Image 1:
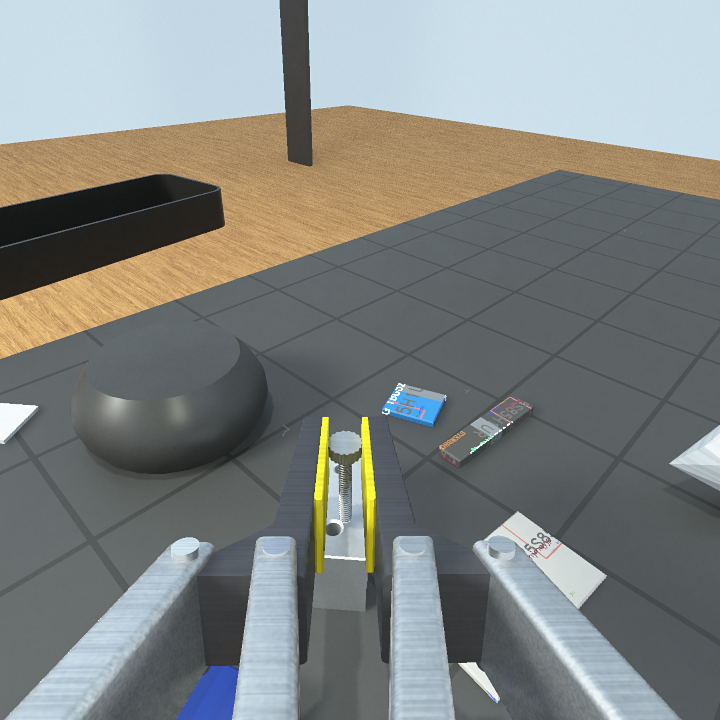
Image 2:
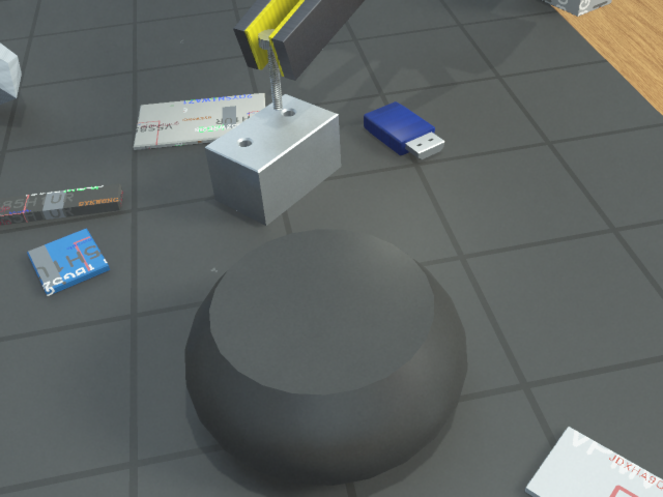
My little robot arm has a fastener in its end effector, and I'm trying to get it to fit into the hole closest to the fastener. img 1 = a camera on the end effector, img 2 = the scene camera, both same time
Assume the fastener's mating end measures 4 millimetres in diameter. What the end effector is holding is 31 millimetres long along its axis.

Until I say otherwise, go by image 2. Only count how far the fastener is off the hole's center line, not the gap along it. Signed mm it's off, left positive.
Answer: 4.1 mm
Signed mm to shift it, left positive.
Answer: -4.1 mm
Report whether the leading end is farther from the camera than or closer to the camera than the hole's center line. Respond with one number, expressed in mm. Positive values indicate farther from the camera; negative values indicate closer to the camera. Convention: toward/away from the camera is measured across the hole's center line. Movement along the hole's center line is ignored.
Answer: 0.8
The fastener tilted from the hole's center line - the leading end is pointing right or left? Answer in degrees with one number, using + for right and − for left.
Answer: -1
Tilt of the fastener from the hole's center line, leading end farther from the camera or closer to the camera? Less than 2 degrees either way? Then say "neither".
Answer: neither
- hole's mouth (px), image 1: (333, 527)
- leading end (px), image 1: (345, 518)
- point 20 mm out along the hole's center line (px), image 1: (332, 480)
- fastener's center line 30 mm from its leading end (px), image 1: (345, 446)
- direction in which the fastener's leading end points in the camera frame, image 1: [-0.01, 0.83, 0.56]
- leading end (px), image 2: (278, 108)
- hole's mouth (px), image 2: (288, 112)
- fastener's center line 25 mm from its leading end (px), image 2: (272, 50)
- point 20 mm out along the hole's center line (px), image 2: (284, 67)
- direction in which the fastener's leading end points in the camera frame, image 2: [0.04, 0.74, 0.67]
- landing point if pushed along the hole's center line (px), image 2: (278, 112)
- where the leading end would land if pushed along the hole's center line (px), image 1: (345, 522)
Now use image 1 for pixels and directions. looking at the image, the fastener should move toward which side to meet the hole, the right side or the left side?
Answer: the left side
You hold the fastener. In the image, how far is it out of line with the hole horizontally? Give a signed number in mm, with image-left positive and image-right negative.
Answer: -3.7 mm
